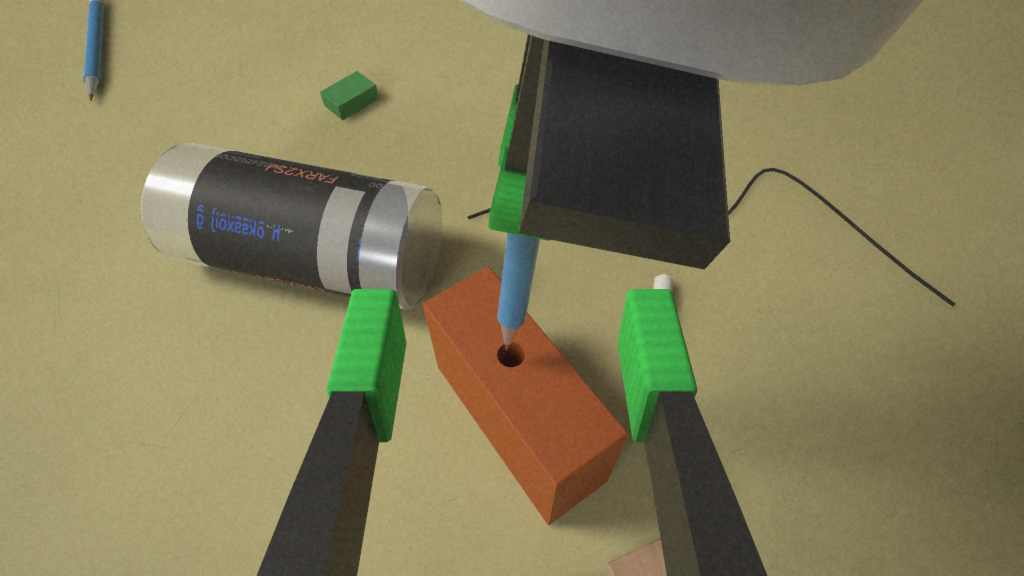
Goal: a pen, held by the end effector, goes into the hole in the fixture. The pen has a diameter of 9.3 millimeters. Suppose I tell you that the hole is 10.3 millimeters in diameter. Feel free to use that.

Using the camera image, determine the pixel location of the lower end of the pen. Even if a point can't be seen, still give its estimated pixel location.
(506, 349)

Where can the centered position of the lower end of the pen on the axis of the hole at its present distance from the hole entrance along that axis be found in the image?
(510, 343)

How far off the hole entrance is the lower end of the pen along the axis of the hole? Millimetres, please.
9 mm

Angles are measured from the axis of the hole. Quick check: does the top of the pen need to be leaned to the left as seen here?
Yes.

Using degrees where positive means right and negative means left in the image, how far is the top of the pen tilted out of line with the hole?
5°

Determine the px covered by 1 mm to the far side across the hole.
2.4

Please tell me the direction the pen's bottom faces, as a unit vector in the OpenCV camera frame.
[-0.09, 0.60, 0.79]

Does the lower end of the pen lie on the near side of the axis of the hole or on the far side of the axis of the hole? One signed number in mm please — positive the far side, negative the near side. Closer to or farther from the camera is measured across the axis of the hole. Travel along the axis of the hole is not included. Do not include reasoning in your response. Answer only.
-2

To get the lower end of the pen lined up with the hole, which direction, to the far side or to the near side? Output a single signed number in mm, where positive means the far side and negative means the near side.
2

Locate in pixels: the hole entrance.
(511, 354)

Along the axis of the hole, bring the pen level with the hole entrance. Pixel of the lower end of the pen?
(507, 360)

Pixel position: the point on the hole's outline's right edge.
(525, 354)

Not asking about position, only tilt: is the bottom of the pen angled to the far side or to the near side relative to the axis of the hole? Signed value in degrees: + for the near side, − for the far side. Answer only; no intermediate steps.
4

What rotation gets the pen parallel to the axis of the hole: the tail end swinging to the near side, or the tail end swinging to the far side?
Near side

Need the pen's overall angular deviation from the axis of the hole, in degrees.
7
